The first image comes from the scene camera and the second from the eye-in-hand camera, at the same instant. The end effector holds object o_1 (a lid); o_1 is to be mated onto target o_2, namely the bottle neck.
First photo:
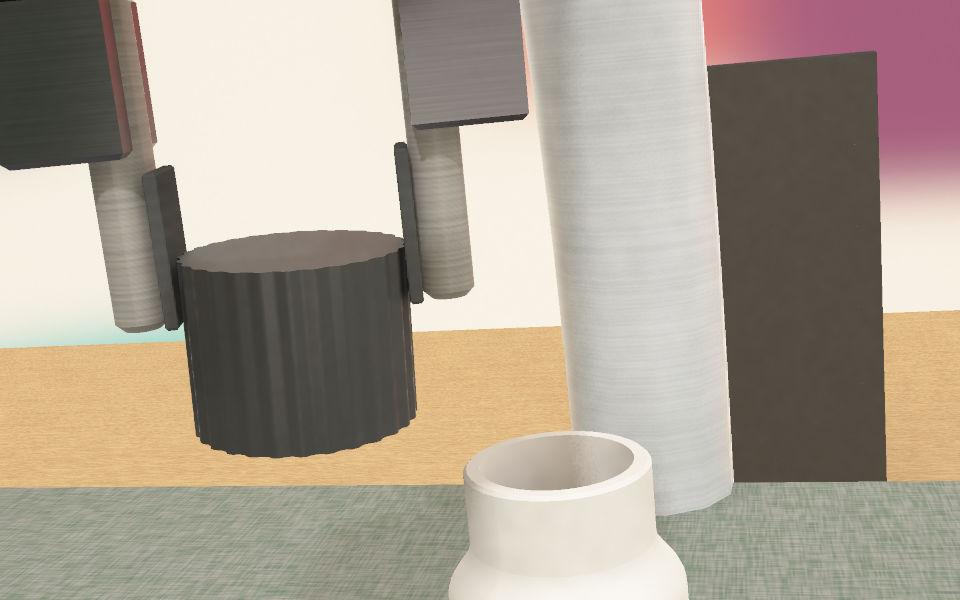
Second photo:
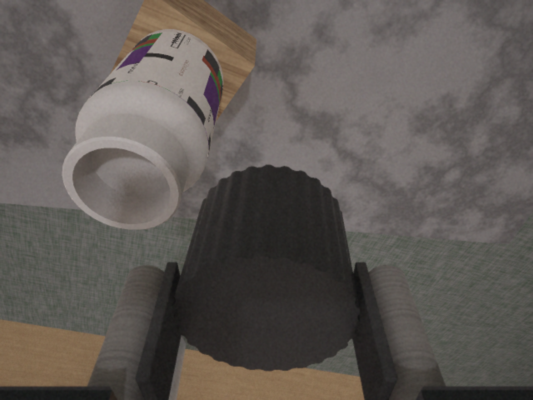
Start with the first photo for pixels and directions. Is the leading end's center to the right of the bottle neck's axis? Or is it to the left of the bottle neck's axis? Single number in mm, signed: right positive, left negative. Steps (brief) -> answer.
Leading end at (307, 418), bottle neck at (556, 461)
Gap along the axis ≈ 12.4 mm
Pushed straight on, it lands at (316, 482)
Its miss has a component of 240.8 px left
Scale that way ≈ 5.48 px/mm
Offset = 240.8 / 5.48 = 43.9 mm
Answer: -43.9
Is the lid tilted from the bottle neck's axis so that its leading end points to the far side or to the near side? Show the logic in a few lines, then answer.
Leading end at (307, 418)
30 mm back along its center line: (293, 255)
If it were straight, that would be at (286, 255)
The difference has a component of 0.8 px to the near side
At about 1.04 px/mm, that's 0.8 / 1.04 = 0.8 mm
Its rear end leans asin(0.8 / 30) = 2° that way, so its leading end points to the far side
Answer: Far side
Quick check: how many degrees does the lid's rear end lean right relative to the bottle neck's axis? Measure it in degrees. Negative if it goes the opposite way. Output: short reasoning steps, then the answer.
Leading end at (307, 418)
30 mm back along its center line: (293, 255)
If it were straight, that would be at (286, 255)
The difference has a component of 7.7 px right
At about 5.76 px/mm, that's 7.7 / 5.76 = 1.3 mm
Its rear end leans asin(1.3 / 30) = 2° that way, so its leading end points left
Answer: 2
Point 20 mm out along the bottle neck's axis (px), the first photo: (547, 355)
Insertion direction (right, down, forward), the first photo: [0.09, 0.98, 0.20]
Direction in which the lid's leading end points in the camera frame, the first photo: [0.05, 0.97, 0.22]
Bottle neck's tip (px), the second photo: (122, 188)
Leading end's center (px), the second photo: (270, 225)
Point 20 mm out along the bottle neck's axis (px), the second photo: (99, 236)
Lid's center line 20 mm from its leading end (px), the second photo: (267, 281)
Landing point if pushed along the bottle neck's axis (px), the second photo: (270, 197)
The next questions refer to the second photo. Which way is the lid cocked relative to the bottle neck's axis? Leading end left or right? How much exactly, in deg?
3° right
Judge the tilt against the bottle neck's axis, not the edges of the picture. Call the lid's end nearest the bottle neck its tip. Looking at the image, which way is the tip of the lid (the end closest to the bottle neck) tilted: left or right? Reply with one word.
right
